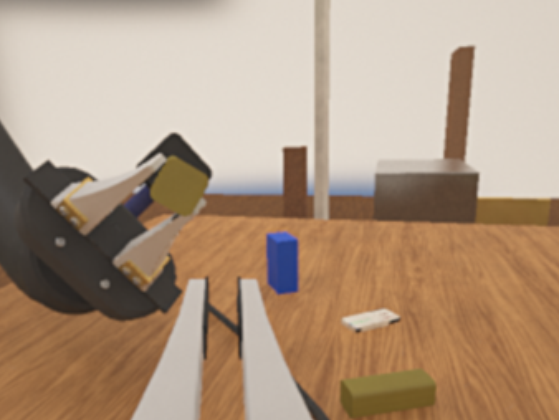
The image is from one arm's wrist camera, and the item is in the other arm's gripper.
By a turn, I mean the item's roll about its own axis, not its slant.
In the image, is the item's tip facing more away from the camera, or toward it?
toward
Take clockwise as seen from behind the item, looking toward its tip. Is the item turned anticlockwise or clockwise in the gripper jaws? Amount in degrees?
17 deg clockwise
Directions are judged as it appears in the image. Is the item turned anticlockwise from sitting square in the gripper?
yes
